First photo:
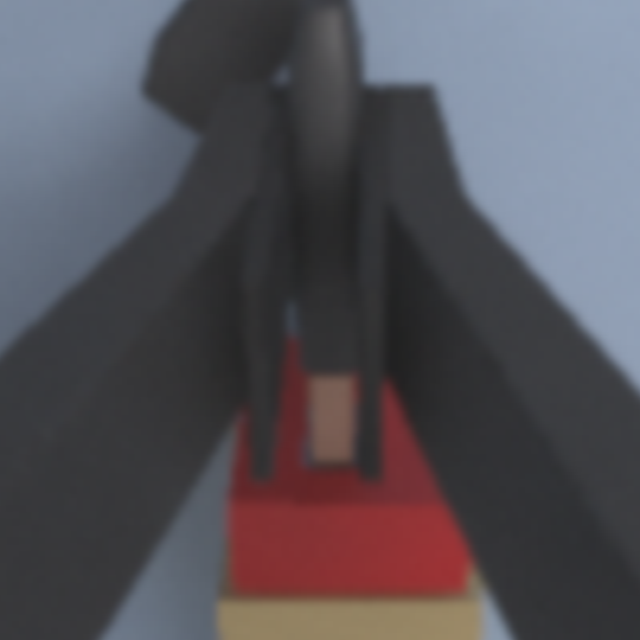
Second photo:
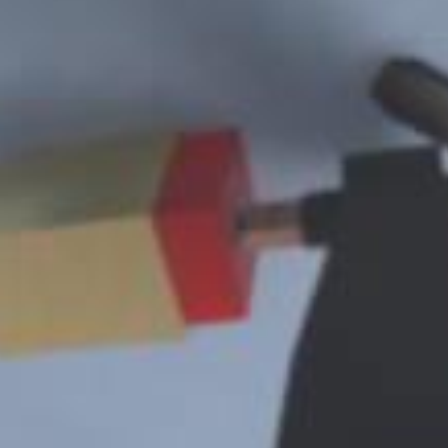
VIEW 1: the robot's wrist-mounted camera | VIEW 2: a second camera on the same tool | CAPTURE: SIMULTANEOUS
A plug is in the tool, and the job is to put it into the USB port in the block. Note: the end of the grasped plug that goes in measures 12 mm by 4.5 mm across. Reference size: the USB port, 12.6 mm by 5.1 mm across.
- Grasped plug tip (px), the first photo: (334, 433)
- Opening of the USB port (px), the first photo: (333, 435)
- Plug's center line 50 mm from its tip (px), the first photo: (326, 20)
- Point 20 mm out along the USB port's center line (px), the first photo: (329, 287)
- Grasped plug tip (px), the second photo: (246, 228)
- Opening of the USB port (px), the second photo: (238, 222)
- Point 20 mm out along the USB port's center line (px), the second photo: (333, 210)
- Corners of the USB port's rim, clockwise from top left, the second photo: (239, 196), (244, 217), (238, 249), (232, 228)
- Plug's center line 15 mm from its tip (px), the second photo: (318, 218)
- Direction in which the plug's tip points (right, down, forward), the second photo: [-0.99, 0.13, 0.05]
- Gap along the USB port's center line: 1.9 mm
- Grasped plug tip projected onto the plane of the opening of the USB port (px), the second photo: (237, 229)
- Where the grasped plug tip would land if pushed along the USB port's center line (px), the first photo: (334, 446)
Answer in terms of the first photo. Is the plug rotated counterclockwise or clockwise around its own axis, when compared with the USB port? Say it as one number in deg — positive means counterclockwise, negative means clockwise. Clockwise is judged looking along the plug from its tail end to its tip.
0.0
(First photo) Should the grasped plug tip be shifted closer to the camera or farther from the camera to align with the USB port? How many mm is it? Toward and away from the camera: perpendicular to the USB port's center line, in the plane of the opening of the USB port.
Farther, 2.4 mm
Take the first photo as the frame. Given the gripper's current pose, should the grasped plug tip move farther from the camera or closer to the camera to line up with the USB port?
Farther
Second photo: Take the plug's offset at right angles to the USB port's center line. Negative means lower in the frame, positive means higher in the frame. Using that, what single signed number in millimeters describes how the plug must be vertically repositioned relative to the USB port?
+1.4 mm
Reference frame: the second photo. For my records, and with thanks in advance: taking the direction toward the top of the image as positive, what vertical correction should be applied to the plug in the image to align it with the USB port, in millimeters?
+1.4 mm
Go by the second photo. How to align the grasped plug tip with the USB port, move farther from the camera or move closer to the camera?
Farther
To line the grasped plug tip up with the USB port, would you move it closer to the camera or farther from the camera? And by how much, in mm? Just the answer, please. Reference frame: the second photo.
Farther, 1.9 mm
